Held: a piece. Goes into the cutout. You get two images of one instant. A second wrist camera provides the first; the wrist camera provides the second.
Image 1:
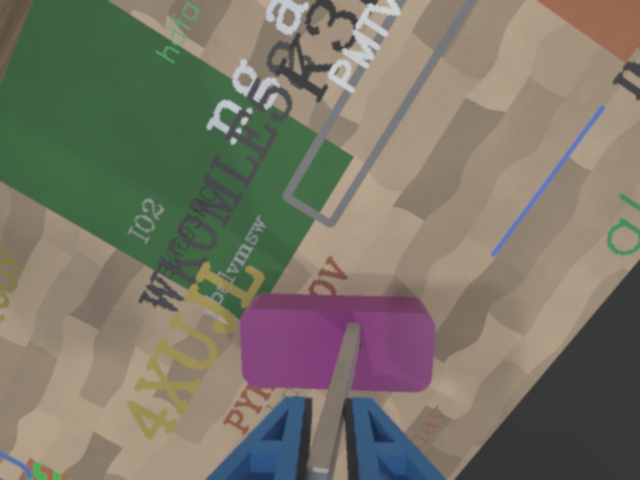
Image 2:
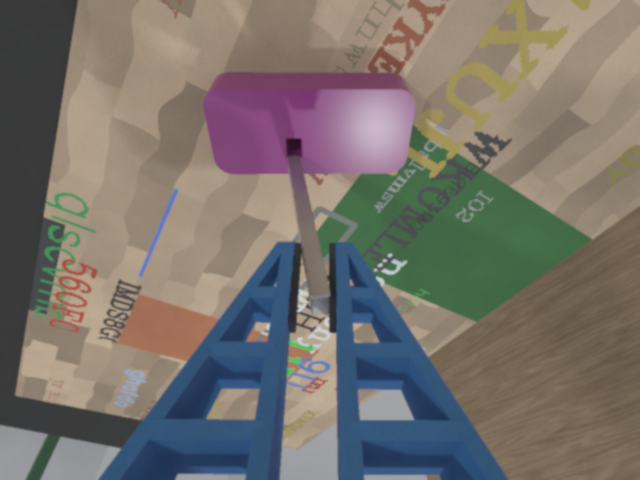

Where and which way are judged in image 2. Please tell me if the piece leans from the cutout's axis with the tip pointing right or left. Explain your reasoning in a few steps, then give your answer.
Tip at [294, 163]
50 mm back along its center line: [310, 251]
If it were straight, that would be at [288, 252]
The difference has a component of 22.4 px right
At about 3.49 px/mm, that's 22.4 / 3.49 = 6.4 mm
Its rear end leans asin(6.4 / 50) = 7° that way, so its tip points left
=> left
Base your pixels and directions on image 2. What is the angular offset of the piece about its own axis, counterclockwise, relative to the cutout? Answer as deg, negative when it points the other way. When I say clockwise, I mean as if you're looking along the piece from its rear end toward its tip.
0
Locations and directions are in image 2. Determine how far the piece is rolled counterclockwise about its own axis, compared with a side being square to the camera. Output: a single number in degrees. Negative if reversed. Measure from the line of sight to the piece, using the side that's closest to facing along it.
-7
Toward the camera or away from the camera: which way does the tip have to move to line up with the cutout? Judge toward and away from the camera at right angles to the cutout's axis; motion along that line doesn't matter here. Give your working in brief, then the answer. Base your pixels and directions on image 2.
Image 2: tip at [294, 163], cutout at [294, 148]
Image 1: tip at [354, 331], cutout at [353, 338]
Let g be the gap along the axis, d the offset away from image 2's camera, and s the offset to the right in image 2
s ≈ 0.4 mm
In image 2 it looks 5.7 mm out along the axis: 0.47 g + 0.88 d = 5.7
In image 1 it looks -2.8 mm out along the axis: 0.44 g - 0.88 d - 0.16 s = -2.8
Solving: g = 3.3 mm, d = 4.7 mm
=> toward
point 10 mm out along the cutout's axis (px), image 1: [353, 351]
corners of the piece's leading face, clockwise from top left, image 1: [348, 322], [360, 323], [359, 339], [348, 338]
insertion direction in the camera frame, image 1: [0.04, -0.21, 0.98]
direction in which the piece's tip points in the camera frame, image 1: [0.17, -0.21, 0.96]
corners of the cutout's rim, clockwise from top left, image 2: [285, 138], [301, 138], [302, 157], [287, 157]
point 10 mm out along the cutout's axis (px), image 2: [293, 161]
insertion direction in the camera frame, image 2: [-0.03, -0.67, 0.74]
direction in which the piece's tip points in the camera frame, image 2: [-0.16, -0.66, 0.74]
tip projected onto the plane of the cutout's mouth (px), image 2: [294, 159]
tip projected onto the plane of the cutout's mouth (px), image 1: [353, 327]
